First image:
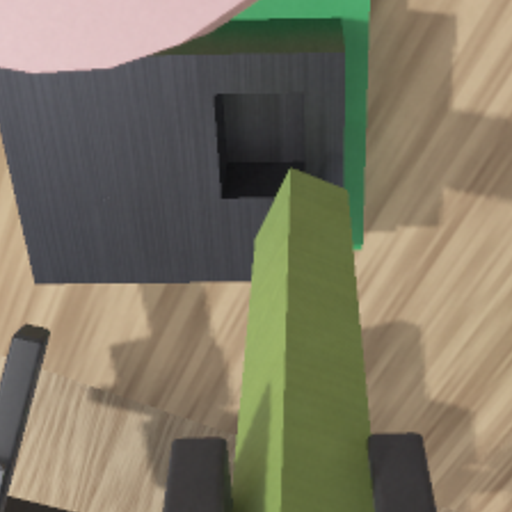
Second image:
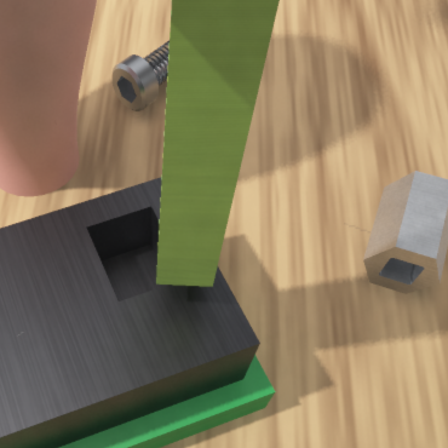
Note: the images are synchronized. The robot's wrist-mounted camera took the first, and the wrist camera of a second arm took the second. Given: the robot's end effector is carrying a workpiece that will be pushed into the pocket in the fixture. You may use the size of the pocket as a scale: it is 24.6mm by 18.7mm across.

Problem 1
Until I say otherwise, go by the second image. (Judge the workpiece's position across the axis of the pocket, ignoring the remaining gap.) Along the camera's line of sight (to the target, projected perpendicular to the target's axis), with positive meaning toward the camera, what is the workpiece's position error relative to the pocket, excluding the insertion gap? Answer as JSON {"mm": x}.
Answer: {"mm": 6.3}
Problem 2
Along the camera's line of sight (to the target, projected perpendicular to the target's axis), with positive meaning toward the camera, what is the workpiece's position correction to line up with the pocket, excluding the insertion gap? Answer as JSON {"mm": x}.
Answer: {"mm": -6.3}
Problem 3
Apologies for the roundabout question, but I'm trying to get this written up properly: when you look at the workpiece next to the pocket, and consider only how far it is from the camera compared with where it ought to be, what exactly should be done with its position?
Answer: Move it farther from the camera
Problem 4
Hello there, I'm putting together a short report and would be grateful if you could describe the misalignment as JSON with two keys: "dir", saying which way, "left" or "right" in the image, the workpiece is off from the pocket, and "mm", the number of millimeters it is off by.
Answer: {"dir": "right", "mm": 12.1}
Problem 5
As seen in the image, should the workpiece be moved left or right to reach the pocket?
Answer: Left
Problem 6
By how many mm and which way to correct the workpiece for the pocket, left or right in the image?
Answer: 12.1 mm left
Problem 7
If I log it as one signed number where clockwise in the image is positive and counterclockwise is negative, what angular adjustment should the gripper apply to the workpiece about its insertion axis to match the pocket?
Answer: -25°
